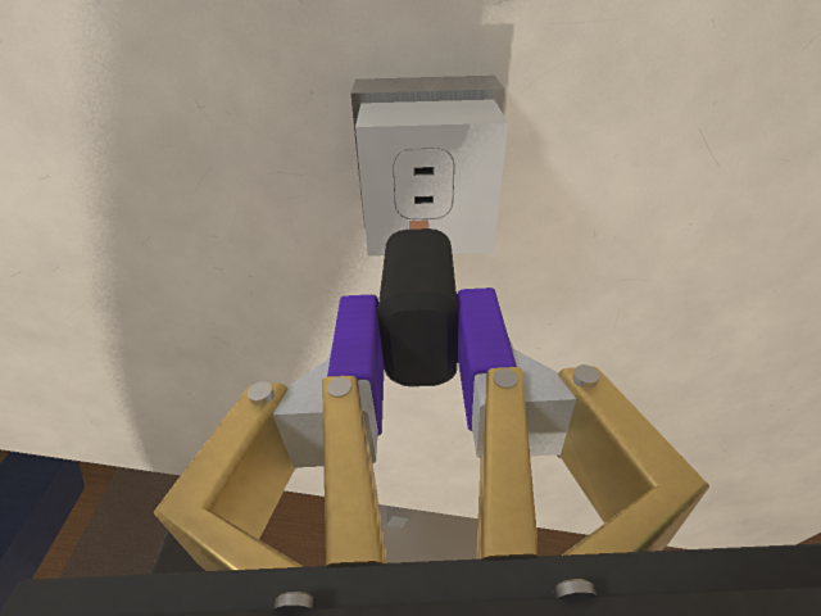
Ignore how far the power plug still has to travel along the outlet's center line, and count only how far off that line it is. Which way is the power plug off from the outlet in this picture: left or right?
left
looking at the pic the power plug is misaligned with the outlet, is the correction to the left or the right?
to the right
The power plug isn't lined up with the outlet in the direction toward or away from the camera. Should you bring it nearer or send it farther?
Farther
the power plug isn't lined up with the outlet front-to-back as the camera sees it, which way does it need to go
back, away from the camera
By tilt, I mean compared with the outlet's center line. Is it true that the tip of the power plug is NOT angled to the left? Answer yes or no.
yes
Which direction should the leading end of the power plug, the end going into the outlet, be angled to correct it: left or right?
left
